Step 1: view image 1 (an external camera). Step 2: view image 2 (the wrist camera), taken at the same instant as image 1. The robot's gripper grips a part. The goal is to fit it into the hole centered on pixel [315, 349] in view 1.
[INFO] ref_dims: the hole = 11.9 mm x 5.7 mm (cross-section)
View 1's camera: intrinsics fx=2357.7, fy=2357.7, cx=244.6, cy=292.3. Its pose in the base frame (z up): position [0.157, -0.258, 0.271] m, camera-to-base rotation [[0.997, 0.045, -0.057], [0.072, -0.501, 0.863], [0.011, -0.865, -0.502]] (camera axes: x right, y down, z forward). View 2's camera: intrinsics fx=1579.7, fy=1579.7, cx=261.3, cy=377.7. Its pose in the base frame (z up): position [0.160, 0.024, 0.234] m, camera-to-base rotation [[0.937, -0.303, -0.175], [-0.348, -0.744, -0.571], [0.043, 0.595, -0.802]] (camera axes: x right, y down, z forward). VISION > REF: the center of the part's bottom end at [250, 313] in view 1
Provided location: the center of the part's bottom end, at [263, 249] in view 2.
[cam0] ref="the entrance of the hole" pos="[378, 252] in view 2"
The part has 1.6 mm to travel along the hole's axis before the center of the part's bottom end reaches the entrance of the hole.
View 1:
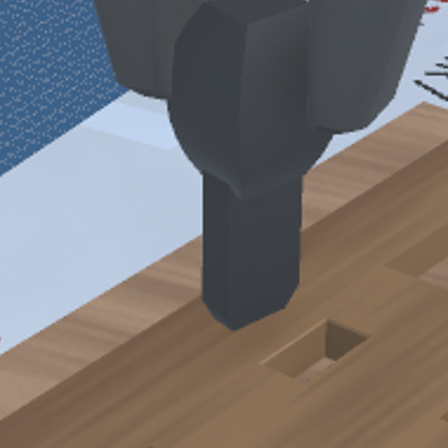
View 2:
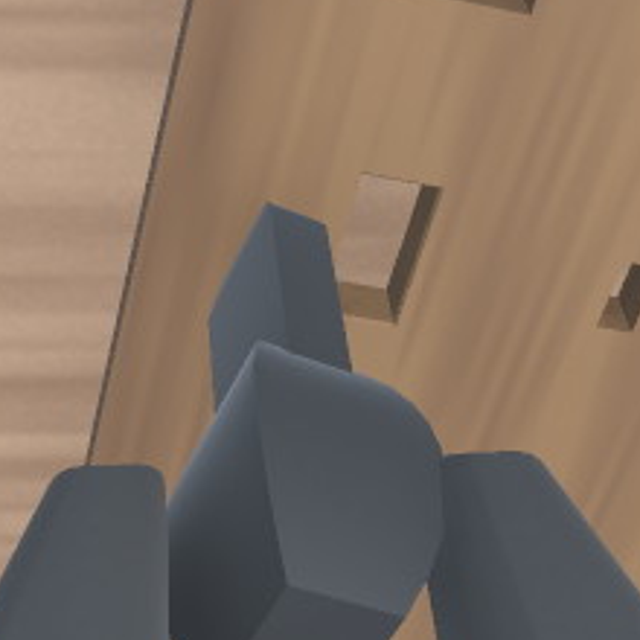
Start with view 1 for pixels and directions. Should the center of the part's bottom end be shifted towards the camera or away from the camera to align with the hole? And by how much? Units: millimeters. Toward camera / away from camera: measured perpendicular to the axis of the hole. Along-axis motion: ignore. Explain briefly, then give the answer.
View 1: tip at [250, 313], hole at [315, 349]
View 2: tip at [263, 249], hole at [378, 252]
Let g be the gap along the axis, d the offset away from view 1's camera, and s the offset to the right in view 1
s ≈ -7.3 mm
In view 1 it looks 3.7 mm out along the axis: 0.85 g + 0.52 d + 0.01 s = 3.7
In view 2 it looks -1.8 mm out along the axis: 0.54 g - 0.83 d - 0.17 s = -1.8
Solving: g = 1.6 mm, d = 4.7 mm
Answer: 4.7 mm towards

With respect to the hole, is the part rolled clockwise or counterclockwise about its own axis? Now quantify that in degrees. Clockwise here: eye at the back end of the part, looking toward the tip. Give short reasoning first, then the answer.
Across its tip, its midline runs from [224, 325] to [275, 302]
Matched to the hole, that would run from [229, 328] to [271, 299]
So it's rolled about 11° clockwise
Answer: 11° clockwise

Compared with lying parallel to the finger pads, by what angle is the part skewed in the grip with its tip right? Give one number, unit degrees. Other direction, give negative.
-1

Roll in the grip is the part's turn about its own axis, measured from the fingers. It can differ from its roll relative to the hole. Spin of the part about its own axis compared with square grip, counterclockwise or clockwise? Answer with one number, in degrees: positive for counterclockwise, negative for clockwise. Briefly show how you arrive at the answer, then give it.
Across its tip, its midline runs from [224, 325] to [275, 302]
Square in the fingers, that would run from [236, 330] to [263, 297]
So it's rolled about 25° clockwise
Answer: -25

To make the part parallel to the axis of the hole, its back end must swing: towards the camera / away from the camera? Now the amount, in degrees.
2° away

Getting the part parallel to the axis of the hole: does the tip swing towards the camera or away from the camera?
towards

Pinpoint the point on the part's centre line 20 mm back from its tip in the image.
[253, 156]

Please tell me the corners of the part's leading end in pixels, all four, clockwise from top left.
[215, 319], [266, 296], [285, 308], [233, 331]

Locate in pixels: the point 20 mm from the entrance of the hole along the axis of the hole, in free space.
[320, 187]

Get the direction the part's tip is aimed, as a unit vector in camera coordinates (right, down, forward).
[-0.02, 0.84, 0.54]

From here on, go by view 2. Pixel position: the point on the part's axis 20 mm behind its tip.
[285, 431]

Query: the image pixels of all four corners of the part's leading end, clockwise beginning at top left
[266, 201], [305, 215], [260, 296], [222, 283]

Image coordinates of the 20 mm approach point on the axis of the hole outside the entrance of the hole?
[410, 421]

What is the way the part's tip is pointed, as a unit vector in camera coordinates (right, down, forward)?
[-0.07, -0.62, 0.78]

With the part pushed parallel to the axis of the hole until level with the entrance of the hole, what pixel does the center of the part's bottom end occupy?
[262, 238]

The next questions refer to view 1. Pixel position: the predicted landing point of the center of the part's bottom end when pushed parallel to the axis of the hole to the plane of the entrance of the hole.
[250, 326]

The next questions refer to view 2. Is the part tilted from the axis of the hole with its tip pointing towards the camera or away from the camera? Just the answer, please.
towards

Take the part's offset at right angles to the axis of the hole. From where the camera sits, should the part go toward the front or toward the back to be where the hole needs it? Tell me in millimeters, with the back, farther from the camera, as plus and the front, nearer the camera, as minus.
+2.6 mm

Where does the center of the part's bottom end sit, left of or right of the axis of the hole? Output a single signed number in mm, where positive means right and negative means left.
-8.2

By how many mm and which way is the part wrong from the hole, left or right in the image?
8.2 mm left
